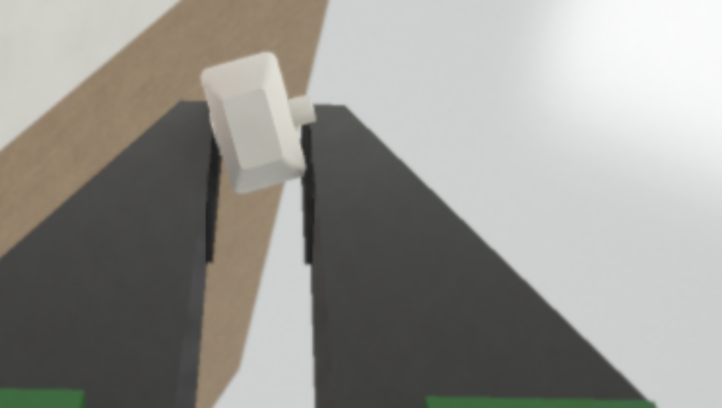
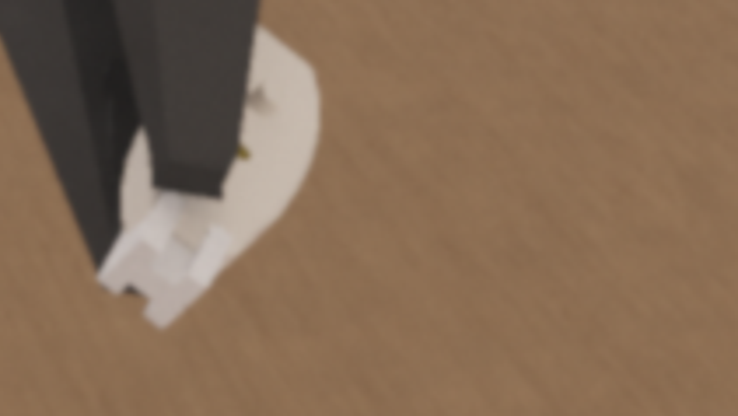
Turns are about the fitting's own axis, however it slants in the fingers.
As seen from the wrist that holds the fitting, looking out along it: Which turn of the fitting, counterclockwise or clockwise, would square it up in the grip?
clockwise

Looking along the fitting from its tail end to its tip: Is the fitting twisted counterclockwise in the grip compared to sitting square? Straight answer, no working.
yes

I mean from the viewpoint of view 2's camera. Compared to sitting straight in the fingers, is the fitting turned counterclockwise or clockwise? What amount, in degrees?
clockwise, 17°

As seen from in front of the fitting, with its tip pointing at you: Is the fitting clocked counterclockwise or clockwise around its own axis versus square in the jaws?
clockwise
